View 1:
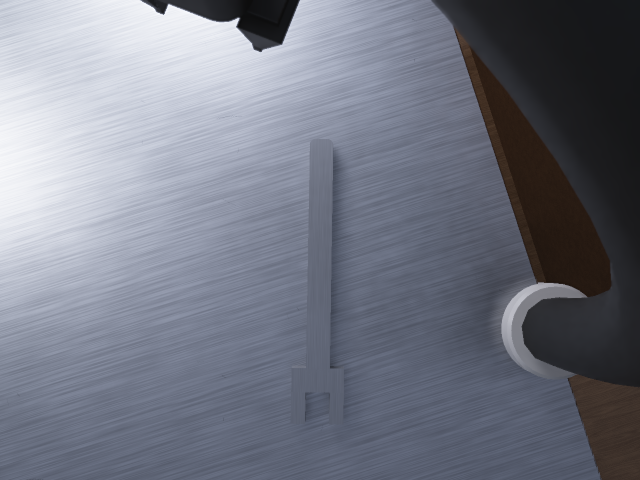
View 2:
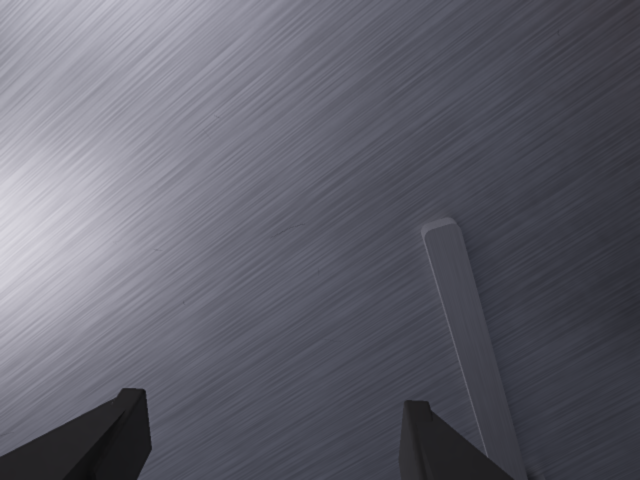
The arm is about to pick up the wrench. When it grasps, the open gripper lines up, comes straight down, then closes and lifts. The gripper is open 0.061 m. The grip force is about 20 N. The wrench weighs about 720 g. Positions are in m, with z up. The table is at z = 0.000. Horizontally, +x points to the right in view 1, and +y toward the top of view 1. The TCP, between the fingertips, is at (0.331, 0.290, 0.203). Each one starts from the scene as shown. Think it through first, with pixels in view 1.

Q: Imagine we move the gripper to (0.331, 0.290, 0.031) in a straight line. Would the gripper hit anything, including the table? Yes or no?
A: Path of the gripper's tip: (213, 19) to (247, 99)
Height above the table: 0.203 m to 0.031 m
Nothing is in the way.
Answer: No

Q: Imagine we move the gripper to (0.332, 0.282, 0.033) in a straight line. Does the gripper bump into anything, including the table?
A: Path of the gripper's tip: (213, 19) to (247, 106)
Height above the table: 0.203 m to 0.033 m
Nothing is in the way.
Answer: No

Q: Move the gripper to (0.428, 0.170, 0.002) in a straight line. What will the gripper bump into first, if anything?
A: Path of the gripper's tip: (213, 19) to (349, 228)
Height above the table: 0.203 m to 0.002 m
After 0.239 m, a finger hits the wrench at (312, 199).
Answer: The wrench
